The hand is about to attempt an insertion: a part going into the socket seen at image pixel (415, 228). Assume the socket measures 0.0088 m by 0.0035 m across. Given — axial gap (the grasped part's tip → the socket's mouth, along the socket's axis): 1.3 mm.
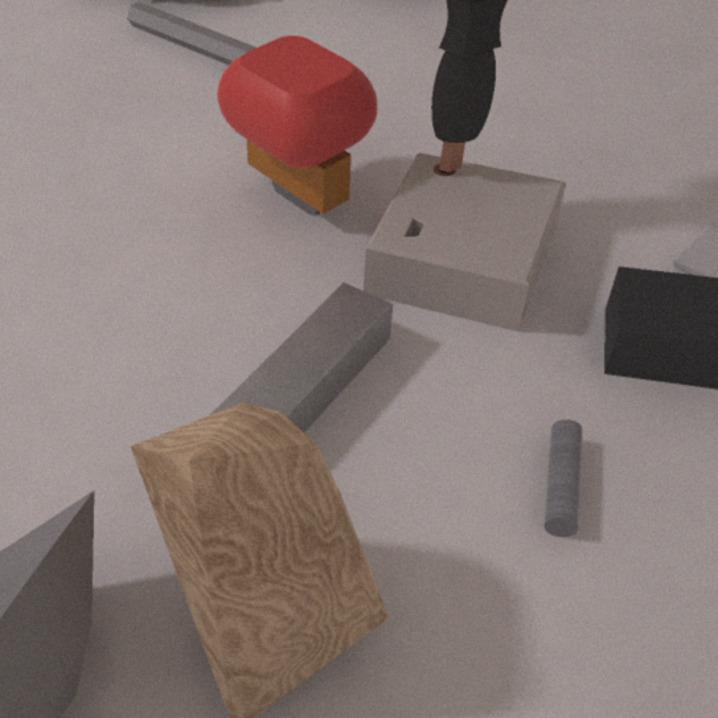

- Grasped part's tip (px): [451, 168]
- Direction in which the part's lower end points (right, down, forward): [-0.02, 0.76, 0.65]
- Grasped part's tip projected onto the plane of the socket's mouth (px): [451, 172]
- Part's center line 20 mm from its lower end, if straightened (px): [460, 106]
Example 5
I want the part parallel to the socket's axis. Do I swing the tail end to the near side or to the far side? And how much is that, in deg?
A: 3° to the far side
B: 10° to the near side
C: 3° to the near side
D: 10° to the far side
B
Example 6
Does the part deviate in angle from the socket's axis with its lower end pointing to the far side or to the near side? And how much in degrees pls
Near side, 10°
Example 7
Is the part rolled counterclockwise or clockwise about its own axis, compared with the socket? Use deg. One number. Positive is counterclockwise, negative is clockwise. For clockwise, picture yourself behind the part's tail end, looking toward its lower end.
-30
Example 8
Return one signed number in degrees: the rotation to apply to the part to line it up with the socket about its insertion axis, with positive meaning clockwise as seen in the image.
-30
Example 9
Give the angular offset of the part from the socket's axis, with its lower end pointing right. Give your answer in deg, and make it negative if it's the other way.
-1
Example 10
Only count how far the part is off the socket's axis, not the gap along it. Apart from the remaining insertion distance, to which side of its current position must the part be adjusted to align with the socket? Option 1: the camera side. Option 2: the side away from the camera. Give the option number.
1
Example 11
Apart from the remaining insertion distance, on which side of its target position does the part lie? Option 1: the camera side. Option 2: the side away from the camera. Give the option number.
2
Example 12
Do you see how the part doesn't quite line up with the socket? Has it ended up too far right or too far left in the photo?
It's ended up too far right.
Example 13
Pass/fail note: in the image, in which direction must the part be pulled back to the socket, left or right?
Left
